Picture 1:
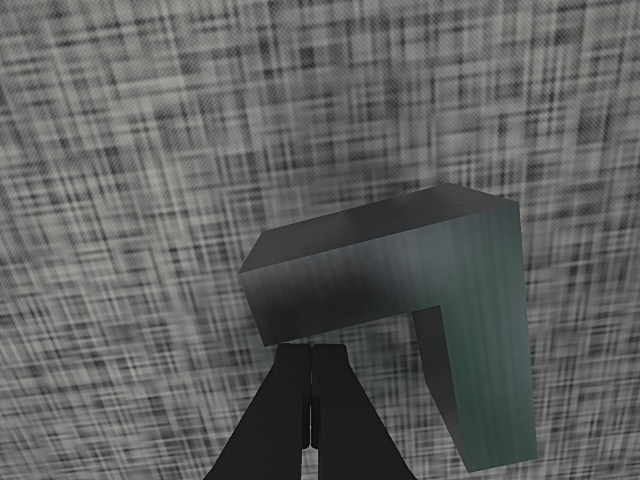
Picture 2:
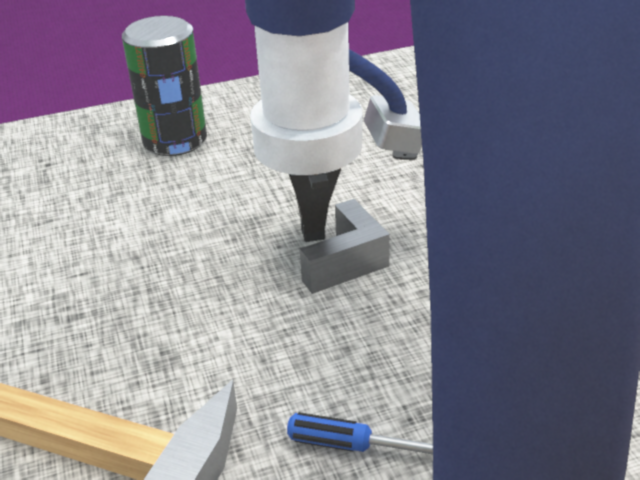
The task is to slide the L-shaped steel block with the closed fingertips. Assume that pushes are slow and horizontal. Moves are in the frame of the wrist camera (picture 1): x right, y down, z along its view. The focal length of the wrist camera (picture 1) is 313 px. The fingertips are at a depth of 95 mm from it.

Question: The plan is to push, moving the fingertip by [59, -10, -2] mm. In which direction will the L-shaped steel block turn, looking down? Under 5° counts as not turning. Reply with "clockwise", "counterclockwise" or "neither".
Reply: counterclockwise

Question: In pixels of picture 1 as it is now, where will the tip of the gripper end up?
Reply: [509, 336]

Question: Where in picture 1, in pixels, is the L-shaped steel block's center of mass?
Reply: [415, 299]

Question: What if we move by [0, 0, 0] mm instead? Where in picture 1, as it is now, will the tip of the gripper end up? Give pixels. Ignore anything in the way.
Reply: [311, 366]
